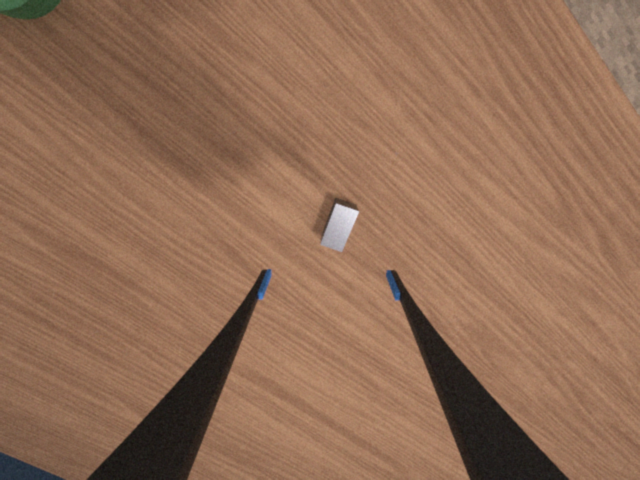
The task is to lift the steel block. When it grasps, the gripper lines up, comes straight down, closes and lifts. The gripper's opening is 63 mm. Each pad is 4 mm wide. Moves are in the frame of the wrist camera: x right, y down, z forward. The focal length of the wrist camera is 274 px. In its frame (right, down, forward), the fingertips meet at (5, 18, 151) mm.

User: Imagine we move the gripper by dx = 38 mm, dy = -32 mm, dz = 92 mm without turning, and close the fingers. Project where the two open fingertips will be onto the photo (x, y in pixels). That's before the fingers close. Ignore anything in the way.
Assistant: (332, 223) and (403, 223)

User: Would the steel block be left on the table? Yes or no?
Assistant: Yes
